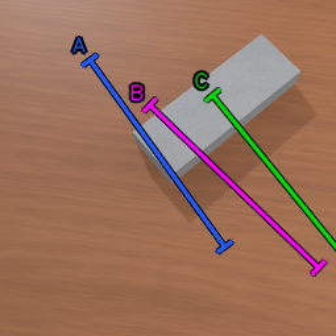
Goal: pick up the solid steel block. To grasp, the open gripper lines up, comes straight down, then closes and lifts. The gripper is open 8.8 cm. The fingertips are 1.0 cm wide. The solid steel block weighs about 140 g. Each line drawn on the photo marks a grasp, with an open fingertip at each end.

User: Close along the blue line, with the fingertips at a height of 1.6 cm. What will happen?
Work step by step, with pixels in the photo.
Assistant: Open fingertips: [90, 60] and [224, 246]
Way in: clear.
Between the pads: nothing. They close 0.4 cm short of it.
Answer: The fingers miss it, and close on air.
